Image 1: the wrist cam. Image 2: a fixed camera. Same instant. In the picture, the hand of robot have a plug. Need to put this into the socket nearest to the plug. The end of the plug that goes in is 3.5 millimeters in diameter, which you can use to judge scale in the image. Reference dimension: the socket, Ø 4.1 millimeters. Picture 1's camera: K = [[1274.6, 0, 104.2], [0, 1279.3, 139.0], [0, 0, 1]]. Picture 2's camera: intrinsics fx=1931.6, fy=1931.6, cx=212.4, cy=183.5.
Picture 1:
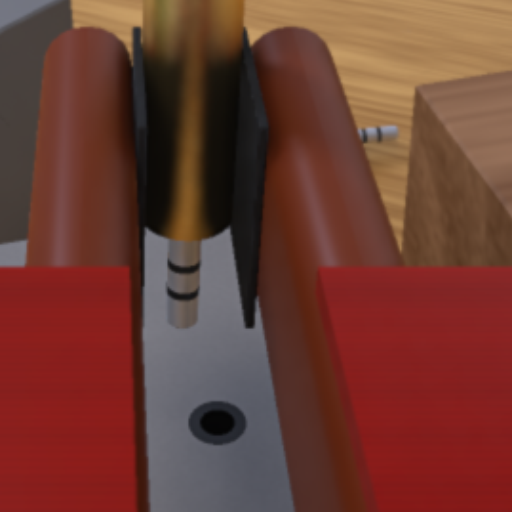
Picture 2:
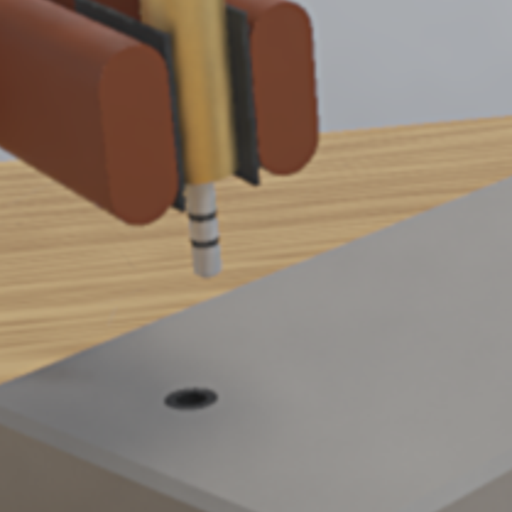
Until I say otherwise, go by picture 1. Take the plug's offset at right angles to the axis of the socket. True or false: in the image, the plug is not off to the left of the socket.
False
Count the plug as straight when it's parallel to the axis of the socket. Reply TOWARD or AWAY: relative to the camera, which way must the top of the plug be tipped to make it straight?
TOWARD
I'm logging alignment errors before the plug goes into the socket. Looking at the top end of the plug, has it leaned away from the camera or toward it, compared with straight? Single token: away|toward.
away
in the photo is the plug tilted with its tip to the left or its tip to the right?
left
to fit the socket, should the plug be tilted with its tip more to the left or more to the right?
right
